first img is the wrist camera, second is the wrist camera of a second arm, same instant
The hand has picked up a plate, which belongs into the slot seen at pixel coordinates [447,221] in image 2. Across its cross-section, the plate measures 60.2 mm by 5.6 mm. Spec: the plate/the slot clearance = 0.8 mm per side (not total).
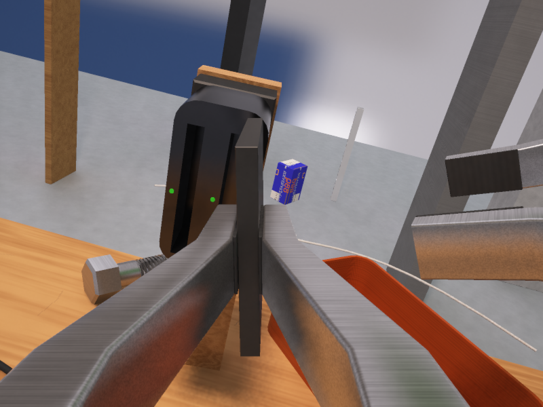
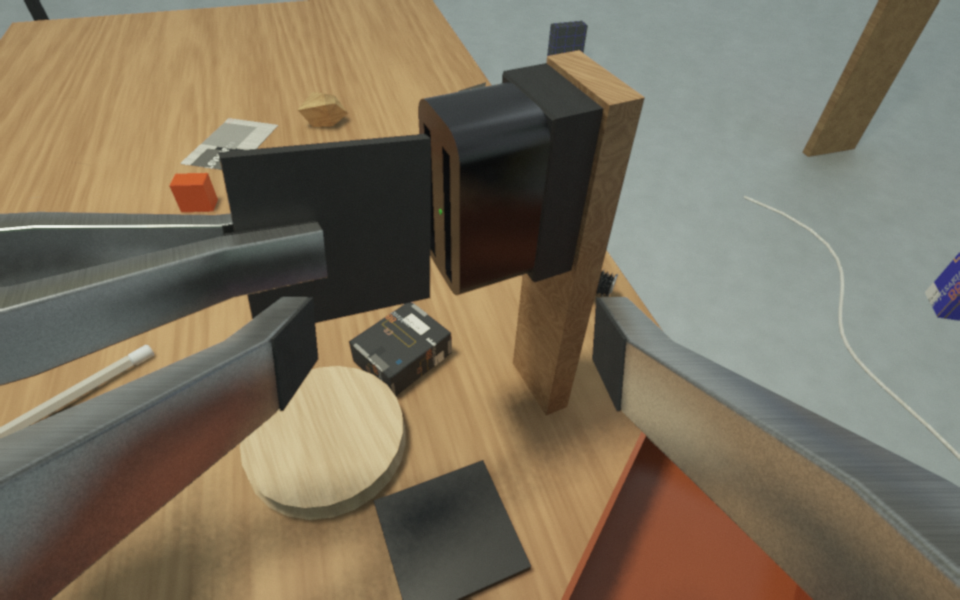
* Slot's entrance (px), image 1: [227, 202]
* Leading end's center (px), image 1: [256, 194]
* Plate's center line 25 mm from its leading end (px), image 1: [253, 214]
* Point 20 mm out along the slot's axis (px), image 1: [220, 223]
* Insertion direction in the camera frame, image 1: [0.03, -0.42, 0.91]
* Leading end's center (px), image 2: [427, 221]
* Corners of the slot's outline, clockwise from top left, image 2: [442, 145], [450, 155], [451, 284], [445, 273]
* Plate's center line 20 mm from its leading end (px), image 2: [372, 230]
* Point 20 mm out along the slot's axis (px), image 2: [398, 234]
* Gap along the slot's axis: 12.1 mm
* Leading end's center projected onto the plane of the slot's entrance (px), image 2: [459, 213]
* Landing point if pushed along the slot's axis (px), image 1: [257, 182]

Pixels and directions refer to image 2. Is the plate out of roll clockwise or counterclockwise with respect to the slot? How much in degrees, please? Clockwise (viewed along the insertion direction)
12.1 degrees counterclockwise

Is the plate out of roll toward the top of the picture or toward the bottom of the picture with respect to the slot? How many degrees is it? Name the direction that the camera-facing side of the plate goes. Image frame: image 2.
12.1 degrees up

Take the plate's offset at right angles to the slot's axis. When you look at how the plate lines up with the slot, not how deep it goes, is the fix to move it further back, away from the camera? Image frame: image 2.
Yes

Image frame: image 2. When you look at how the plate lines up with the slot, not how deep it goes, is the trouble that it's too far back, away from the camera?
No

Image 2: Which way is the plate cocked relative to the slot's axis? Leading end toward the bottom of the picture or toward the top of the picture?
Down

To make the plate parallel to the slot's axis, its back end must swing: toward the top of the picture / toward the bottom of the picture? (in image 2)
Down

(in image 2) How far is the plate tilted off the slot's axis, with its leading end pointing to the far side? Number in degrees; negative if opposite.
+4.9

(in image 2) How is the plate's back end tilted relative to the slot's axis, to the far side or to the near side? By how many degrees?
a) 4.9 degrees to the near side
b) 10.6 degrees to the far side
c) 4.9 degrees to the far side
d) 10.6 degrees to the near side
a

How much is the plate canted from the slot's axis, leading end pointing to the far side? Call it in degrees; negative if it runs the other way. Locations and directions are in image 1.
+7.4

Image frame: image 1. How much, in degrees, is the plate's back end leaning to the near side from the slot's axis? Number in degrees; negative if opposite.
+7.4
